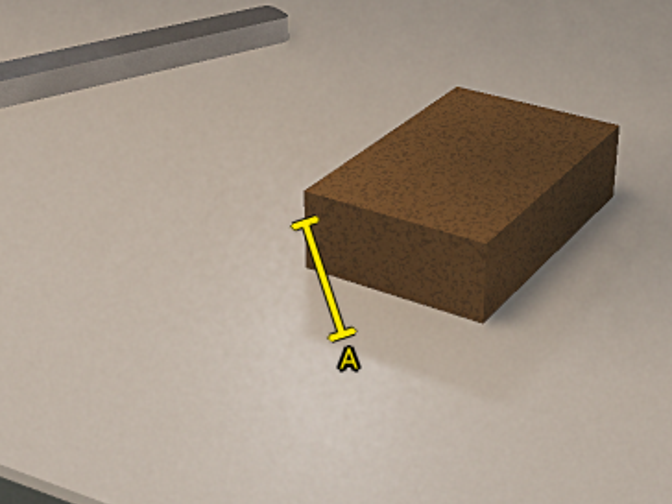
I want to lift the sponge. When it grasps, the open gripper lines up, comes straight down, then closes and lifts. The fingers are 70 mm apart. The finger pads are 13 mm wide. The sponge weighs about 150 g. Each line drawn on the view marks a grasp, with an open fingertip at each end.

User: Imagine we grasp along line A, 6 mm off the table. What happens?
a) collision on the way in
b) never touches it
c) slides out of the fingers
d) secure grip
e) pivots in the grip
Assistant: c
